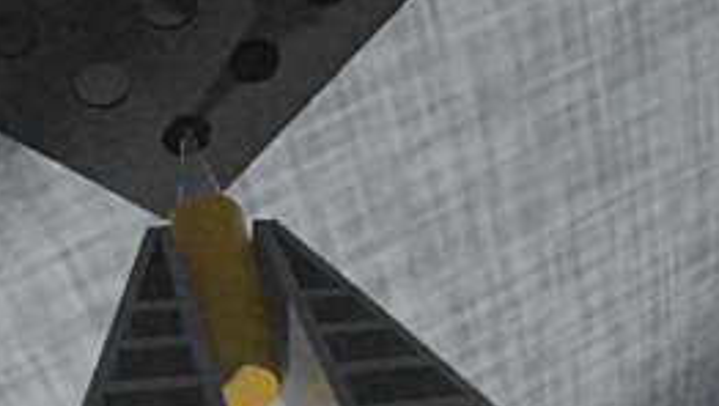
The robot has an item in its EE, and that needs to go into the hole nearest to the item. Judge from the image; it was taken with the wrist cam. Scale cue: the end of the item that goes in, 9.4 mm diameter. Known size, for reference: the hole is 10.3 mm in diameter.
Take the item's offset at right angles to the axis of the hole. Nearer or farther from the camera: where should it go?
farther
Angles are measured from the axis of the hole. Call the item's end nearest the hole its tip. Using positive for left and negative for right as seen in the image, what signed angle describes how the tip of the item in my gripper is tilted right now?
-2°
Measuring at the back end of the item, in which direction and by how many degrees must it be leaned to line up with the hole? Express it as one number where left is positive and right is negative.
-2°
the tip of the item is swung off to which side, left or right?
right
